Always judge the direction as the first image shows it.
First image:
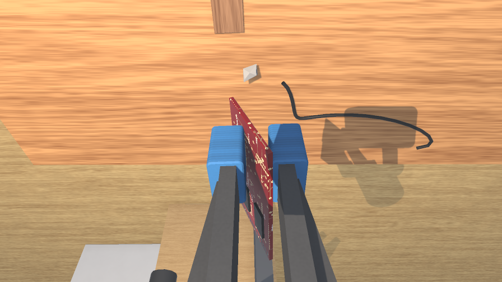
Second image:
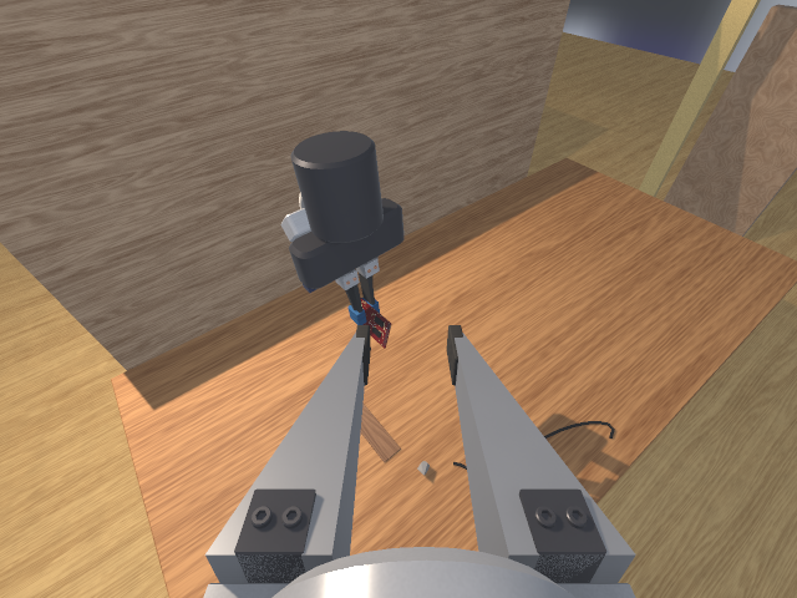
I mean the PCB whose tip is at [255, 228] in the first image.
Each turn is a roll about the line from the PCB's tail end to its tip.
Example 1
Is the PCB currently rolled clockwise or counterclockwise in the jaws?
Counterclockwise
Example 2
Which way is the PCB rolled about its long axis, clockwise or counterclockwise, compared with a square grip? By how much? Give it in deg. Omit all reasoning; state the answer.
22° counterclockwise
